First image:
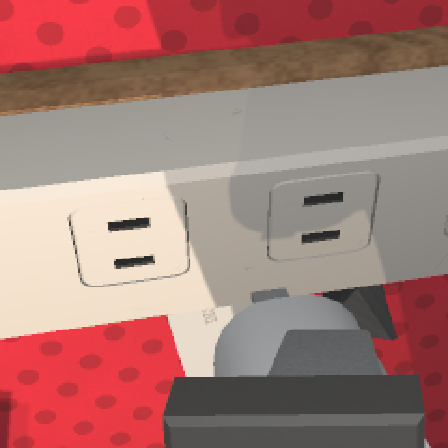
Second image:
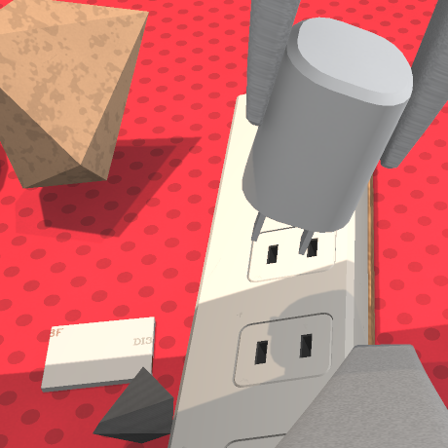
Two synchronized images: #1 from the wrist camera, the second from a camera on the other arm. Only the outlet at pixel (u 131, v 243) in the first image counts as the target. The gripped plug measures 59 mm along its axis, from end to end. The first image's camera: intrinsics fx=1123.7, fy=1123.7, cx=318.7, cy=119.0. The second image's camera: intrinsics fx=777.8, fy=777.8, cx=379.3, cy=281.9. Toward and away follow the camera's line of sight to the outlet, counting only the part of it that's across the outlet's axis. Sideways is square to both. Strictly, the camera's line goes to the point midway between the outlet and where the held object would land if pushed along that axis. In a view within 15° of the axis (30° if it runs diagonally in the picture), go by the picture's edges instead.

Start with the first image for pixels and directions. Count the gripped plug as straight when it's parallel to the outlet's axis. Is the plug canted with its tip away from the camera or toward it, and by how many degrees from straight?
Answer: Tip away from the camera, 33°
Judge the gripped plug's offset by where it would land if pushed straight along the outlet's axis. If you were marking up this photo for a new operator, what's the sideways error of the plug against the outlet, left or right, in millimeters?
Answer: Right, 23.1 mm
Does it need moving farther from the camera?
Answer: Yes.
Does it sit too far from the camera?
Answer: No.
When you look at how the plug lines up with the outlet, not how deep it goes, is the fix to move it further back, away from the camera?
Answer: Yes
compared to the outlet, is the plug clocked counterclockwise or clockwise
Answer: clockwise
